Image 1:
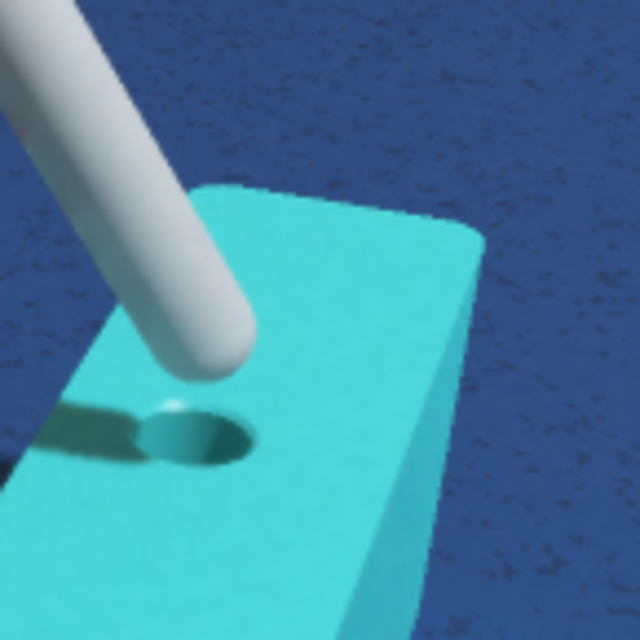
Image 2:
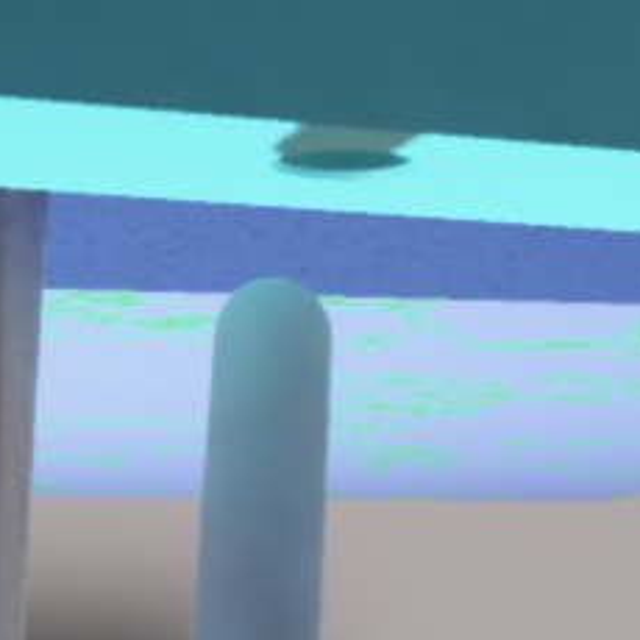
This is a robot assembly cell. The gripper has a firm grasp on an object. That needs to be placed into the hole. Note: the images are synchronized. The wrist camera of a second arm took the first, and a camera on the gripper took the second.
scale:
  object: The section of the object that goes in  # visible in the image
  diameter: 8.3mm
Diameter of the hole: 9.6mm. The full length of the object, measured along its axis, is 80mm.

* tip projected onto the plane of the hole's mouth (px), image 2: x=275, y=168
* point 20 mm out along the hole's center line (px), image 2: x=347, y=451
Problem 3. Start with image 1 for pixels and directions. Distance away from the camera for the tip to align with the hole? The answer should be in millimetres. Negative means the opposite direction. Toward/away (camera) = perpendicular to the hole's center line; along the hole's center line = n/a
4.7
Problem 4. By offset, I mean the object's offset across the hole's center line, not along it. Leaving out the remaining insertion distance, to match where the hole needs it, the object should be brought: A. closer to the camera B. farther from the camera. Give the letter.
B
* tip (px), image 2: x=276, y=292
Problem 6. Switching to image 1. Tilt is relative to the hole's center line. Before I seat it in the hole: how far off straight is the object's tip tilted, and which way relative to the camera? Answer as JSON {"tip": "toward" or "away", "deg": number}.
{"tip": "away", "deg": 9}
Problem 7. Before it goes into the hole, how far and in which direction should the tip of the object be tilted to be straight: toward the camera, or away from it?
9° toward the camera
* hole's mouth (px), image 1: x=192, y=433
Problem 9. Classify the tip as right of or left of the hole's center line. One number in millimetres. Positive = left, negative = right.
-1.9
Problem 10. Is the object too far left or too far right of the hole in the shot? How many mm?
Right, 1.9 mm
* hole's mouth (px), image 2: x=345, y=165
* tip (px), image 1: x=224, y=369
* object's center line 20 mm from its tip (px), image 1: x=107, y=174
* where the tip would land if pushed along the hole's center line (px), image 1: x=212, y=464
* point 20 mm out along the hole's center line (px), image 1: x=217, y=211
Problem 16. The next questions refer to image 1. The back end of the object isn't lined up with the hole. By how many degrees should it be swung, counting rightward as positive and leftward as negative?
+31°
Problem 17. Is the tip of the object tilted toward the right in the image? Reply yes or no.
yes
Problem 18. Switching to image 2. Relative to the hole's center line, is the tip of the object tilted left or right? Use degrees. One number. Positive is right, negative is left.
2
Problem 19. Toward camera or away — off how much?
1.1 mm away from the camera.
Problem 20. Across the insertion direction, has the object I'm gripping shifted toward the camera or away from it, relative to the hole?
It has shifted away from the camera.
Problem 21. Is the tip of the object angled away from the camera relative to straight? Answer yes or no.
yes
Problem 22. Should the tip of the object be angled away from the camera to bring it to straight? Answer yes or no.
no
